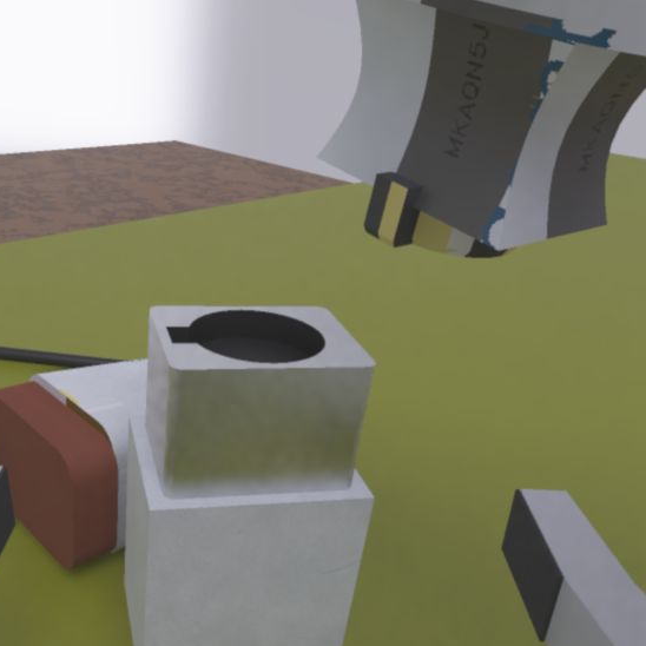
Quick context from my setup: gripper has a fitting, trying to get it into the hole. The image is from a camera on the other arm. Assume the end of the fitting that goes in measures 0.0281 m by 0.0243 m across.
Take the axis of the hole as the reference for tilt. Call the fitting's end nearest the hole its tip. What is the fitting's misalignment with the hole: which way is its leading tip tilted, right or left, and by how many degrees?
Left, 4.1 degrees
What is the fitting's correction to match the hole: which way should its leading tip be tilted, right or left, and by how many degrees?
Right, 4.1 degrees
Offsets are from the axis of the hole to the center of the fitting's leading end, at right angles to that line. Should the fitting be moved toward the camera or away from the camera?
away from the camera
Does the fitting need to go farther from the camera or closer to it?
Farther from the camera, by 5.5 mm.
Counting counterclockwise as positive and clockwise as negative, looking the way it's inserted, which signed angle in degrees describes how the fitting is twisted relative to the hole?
24.3°
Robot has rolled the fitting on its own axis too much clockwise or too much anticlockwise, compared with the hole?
anticlockwise
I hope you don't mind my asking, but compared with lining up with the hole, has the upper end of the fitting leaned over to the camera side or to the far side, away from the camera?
Camera side
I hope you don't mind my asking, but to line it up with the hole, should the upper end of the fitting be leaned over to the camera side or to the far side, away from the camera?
Far side
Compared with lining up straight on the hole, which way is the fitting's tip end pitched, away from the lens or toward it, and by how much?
Away from the lens, 7.2°
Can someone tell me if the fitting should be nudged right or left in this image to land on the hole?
It should be nudged left.
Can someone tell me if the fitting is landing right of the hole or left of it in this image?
It's landing right of it.
